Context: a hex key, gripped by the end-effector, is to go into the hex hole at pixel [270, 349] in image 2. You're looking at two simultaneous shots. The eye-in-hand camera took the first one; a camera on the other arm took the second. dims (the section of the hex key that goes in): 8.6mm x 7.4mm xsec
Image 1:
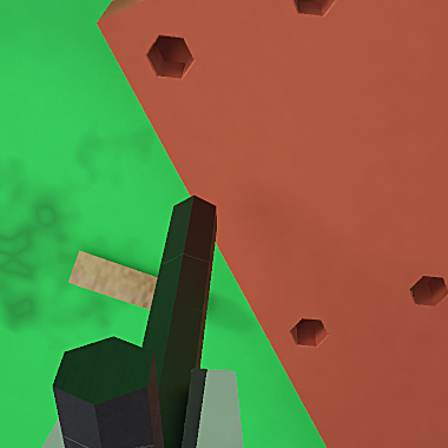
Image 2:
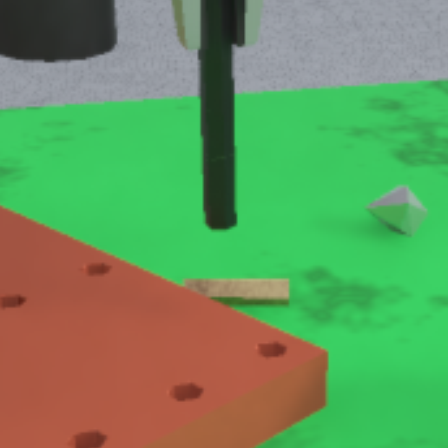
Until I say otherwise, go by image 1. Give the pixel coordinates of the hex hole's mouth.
x=170, y=57
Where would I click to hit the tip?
x=195, y=215
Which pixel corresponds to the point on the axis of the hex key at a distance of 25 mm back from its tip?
x=182, y=295
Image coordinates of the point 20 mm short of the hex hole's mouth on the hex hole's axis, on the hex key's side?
x=158, y=92
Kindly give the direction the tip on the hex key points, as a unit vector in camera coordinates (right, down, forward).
[0.01, -0.55, 0.83]
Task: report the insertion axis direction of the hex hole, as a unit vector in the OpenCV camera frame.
[0.01, -0.54, 0.84]
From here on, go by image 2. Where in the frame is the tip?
x=220, y=226
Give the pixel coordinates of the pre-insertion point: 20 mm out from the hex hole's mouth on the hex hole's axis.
x=270, y=280
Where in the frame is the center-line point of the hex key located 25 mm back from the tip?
x=217, y=133
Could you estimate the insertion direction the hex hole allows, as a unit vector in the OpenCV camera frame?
[-0.04, 0.87, 0.48]
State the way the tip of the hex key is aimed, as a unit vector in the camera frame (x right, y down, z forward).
[-0.04, 0.88, 0.47]
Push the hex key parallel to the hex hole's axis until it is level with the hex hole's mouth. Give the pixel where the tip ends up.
x=223, y=322
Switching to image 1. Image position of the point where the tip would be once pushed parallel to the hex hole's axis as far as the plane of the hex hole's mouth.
x=206, y=150
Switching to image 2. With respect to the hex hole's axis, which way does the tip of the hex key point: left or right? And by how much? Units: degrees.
0 degrees
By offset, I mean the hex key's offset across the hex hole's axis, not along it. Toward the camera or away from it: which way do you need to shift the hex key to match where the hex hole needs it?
Toward
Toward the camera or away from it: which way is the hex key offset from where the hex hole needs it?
Away
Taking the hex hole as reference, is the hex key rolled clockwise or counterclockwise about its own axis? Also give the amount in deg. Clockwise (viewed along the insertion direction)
23 degrees clockwise
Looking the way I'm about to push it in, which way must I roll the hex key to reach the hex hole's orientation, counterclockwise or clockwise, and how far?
Counterclockwise, 23°.
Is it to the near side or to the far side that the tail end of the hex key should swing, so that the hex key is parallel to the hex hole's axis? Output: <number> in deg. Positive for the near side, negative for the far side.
+1
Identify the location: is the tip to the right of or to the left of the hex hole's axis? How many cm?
1.26 cm left
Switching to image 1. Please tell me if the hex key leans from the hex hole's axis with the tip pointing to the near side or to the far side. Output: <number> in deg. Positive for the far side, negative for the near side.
-1
